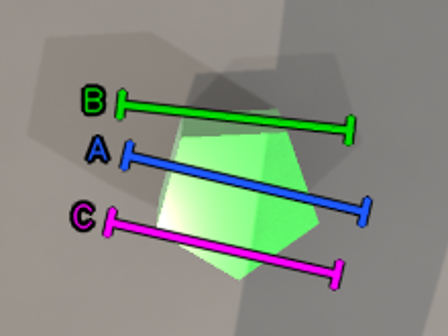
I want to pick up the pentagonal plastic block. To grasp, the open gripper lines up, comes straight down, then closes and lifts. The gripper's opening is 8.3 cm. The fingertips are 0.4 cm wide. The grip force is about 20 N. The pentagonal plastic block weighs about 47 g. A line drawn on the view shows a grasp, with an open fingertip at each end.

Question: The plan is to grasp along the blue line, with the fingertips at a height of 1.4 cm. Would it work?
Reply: Yes
